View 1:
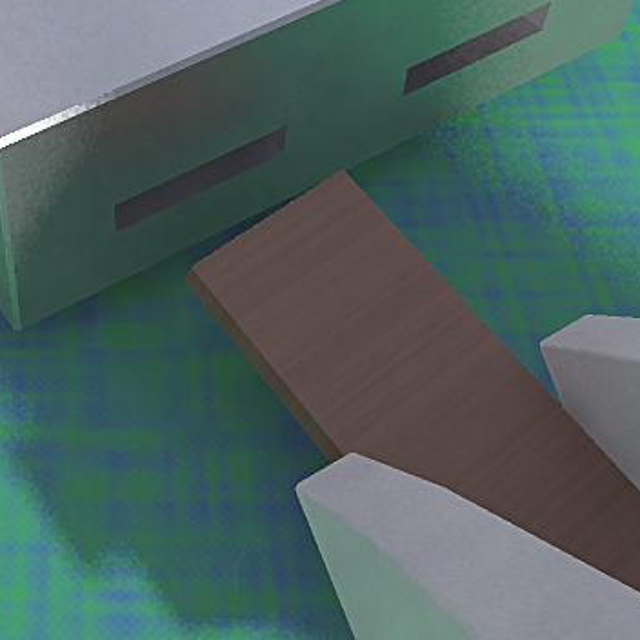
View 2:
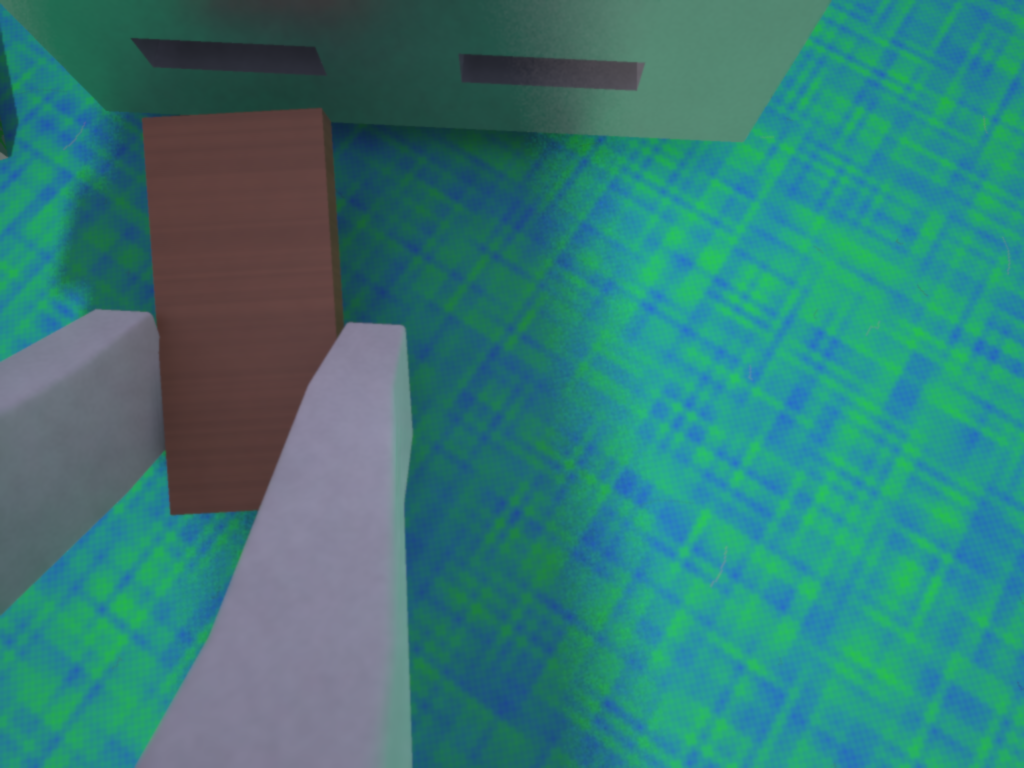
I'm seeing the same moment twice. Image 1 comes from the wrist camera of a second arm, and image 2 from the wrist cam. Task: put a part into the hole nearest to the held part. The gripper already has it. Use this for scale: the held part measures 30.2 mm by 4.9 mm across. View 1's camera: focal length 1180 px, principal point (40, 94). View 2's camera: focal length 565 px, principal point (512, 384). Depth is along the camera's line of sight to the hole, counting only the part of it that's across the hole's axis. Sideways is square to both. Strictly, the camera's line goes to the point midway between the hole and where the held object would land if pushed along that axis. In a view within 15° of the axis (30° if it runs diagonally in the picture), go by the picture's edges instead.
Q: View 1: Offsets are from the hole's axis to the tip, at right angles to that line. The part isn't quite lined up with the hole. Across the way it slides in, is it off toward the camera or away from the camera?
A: away
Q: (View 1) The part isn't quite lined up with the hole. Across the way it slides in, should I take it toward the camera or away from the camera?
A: toward
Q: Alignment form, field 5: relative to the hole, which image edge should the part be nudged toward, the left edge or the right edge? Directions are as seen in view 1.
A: Left edge
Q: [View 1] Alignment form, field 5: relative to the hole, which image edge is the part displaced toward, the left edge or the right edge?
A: Right edge
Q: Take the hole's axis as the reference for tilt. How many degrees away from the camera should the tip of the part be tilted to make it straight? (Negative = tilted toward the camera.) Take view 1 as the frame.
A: 16°
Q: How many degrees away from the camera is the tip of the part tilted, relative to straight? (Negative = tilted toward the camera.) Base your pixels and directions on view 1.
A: -16°
